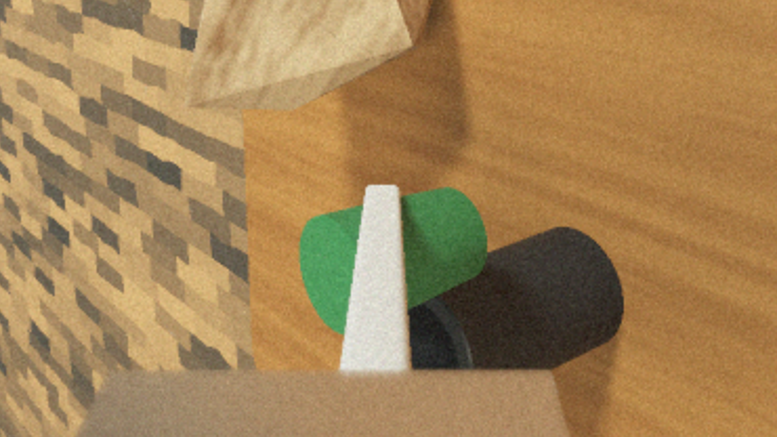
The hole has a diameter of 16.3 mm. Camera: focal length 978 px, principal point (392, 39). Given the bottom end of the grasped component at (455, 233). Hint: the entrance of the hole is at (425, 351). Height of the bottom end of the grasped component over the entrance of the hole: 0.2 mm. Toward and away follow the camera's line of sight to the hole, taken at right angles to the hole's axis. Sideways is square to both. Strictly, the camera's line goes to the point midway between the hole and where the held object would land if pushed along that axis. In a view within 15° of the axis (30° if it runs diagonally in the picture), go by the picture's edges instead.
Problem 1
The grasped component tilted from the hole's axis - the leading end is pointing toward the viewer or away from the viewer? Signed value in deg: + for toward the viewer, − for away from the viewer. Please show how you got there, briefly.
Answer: Leading end at (455, 233)
20 mm back along its center line: (349, 269)
If it were straight, that would be at (350, 269)
The difference has a component of 0.7 px away from the viewer
At about 3.83 px/mm, that's 0.7 / 3.83 = 0.2 mm
Its rear end leans asin(0.2 / 20) = 1° that way, so its leading end points toward the viewer
=> +1
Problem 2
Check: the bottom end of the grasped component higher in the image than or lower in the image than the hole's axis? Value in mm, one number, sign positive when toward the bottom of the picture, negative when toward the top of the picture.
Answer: -15.2
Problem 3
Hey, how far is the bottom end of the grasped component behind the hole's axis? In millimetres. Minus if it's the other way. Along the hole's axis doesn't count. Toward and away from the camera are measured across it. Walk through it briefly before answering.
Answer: Leading end at (455, 233), hole at (425, 351)
Gap along the axis ≈ 0.2 mm
Pushed straight in, it lands at (456, 232)
Its miss has a component of 71.6 px toward the viewer
Scale that way ≈ 3.75 px/mm
Offset = 71.6 / 3.75 = 19.1 mm
=> -19.1
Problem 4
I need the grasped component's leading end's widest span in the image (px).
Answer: 95 px
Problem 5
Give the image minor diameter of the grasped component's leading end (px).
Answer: 57 px
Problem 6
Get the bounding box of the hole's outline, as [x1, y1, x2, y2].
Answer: [393, 302, 458, 400]
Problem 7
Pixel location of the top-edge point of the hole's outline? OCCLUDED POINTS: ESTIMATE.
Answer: (407, 303)
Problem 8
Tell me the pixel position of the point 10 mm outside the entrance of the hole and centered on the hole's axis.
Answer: (376, 372)
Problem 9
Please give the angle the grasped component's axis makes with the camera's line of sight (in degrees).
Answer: 52 degrees
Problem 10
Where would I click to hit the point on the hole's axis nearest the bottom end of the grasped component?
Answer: (423, 351)
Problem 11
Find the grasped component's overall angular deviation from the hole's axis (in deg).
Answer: 1 degree
